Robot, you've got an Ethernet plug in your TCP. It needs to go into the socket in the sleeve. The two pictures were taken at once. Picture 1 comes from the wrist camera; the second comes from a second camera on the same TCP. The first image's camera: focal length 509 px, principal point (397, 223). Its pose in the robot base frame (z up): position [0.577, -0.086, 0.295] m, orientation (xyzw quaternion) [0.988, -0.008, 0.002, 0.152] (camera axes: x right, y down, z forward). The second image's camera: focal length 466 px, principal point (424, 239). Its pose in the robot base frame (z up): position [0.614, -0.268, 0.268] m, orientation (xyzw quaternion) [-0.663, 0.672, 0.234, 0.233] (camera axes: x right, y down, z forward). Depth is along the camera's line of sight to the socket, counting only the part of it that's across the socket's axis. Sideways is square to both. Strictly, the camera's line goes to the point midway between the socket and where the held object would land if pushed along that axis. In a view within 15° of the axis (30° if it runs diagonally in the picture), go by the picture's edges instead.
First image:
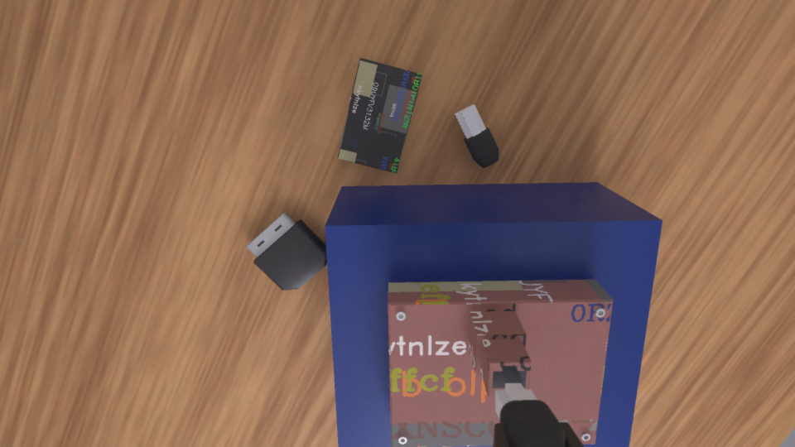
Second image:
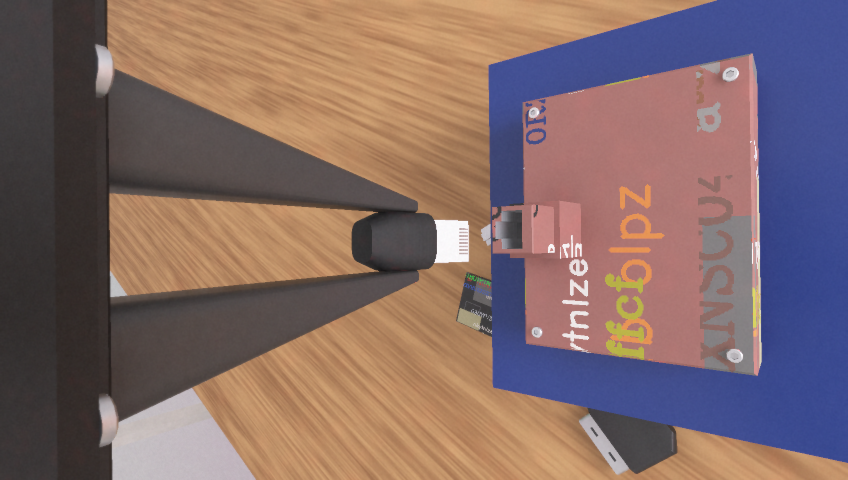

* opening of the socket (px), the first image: (509, 379)
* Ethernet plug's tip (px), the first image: (512, 399)
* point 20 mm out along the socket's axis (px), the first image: (522, 415)
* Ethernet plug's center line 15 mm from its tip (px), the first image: (524, 421)
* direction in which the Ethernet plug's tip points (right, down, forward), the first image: [-0.01, -0.10, 1.00]
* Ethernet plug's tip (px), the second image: (460, 241)
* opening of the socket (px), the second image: (511, 229)
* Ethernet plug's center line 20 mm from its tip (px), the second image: (406, 241)
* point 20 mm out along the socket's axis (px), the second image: (478, 228)
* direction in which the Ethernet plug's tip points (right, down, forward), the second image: [0.77, 0.00, 0.64]
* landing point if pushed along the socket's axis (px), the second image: (494, 240)
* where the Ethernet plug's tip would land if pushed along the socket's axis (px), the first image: (500, 365)

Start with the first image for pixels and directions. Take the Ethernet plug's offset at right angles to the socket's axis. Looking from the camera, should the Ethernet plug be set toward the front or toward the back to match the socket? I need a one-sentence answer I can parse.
It should be set toward the back.

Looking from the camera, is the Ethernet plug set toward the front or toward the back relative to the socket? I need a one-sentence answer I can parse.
It is set toward the front.

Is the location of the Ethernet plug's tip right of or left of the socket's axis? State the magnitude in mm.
1 mm left

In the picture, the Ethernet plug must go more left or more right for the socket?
More right

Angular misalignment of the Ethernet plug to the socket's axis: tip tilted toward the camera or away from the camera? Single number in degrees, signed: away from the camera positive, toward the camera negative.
+11

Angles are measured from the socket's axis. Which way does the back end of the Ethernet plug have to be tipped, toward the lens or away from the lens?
Away from the lens

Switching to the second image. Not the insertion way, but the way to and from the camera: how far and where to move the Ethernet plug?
6 mm closer to the camera

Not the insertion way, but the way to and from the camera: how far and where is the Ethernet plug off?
6 mm too far from the camera
